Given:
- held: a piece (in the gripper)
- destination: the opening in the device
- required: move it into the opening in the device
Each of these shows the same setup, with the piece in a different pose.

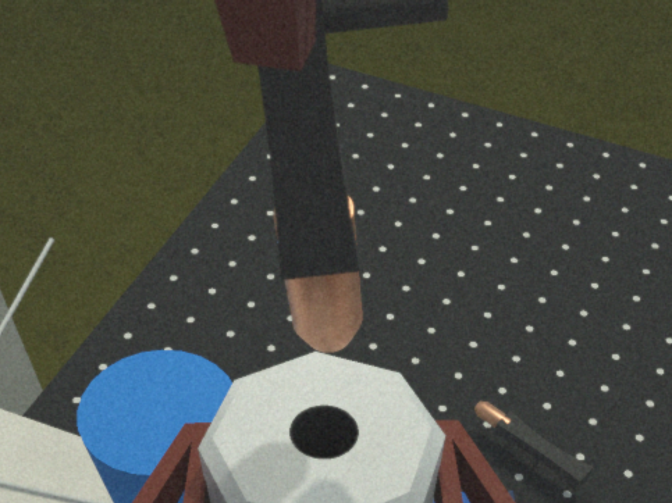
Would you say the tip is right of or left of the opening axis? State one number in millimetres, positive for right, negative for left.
0.5
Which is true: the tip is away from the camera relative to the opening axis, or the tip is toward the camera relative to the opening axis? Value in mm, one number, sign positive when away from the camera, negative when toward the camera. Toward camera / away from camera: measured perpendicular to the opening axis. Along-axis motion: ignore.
2.1
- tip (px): (329, 335)
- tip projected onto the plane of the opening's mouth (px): (329, 416)

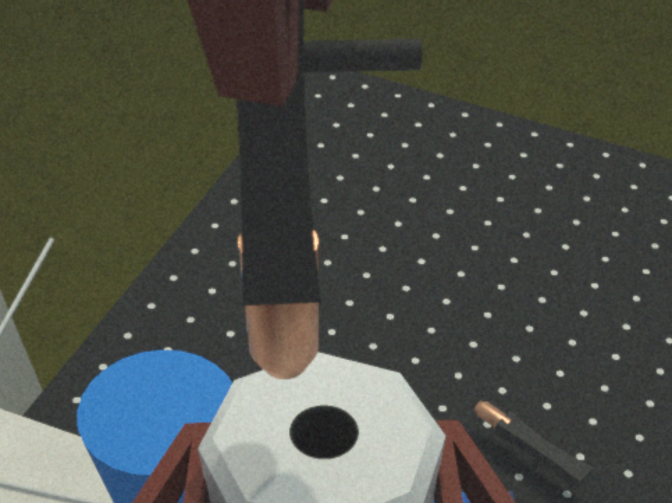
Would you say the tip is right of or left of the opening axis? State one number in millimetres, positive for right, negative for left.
-3.8
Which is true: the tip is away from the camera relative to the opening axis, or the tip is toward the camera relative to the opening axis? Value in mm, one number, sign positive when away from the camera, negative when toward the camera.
0.9
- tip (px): (284, 363)
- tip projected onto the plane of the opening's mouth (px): (288, 425)

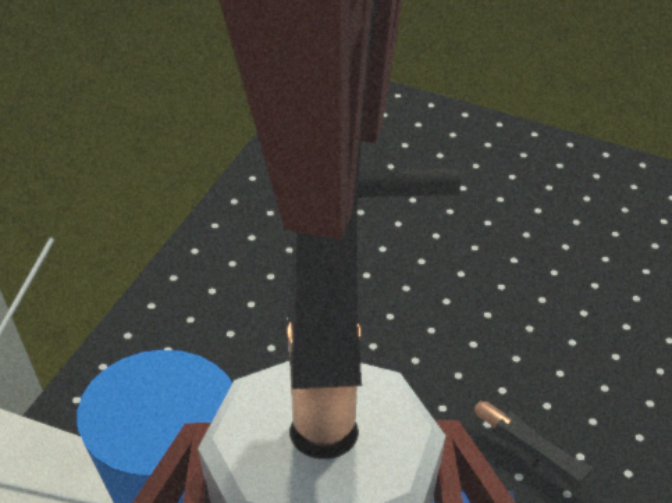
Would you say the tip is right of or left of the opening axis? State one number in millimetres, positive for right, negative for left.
0.0
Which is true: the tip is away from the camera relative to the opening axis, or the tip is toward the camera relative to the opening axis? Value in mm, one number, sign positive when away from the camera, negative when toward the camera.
0.0
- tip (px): (324, 430)
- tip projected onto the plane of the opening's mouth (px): (324, 431)

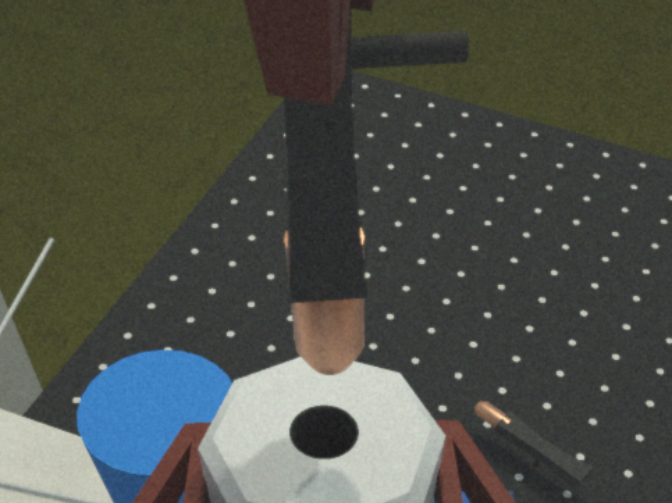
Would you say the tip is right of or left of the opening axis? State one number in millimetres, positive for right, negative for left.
0.6
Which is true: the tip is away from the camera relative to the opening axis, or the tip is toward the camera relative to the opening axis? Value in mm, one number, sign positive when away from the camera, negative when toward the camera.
1.3
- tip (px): (330, 358)
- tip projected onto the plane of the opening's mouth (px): (329, 422)
